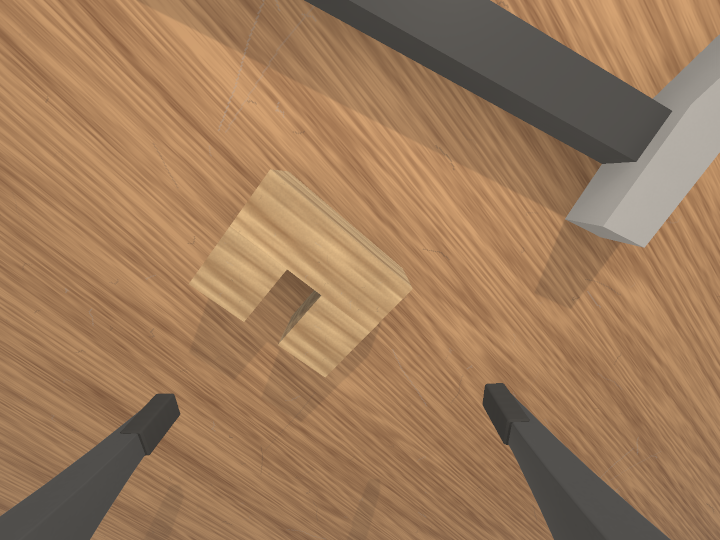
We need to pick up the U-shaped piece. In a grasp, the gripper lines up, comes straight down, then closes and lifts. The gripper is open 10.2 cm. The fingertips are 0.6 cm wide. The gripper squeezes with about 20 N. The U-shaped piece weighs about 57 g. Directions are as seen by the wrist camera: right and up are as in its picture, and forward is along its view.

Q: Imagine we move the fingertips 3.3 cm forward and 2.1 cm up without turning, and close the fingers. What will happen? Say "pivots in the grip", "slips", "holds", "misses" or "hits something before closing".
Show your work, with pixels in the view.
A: Open fingertips: (226, 323) and (451, 316)
Their height above the table: 2.0 cm
Way in: clear.
The fingers overlap it by 0.7 cm from their tips.
Width at the pads: 4.2 cm
Once gripped, the pads press on it about 15° from head-on.
Weight: about 57 g
Center of mass: (309, 272), 2.5 cm horizontally from the middle of where it's gripped
The pads can hold that.
Answer: holds

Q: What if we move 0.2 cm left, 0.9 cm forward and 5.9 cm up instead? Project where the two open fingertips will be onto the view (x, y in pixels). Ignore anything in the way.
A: (188, 230) and (466, 221)

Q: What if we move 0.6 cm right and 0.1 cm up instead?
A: (197, 401) and (501, 392)
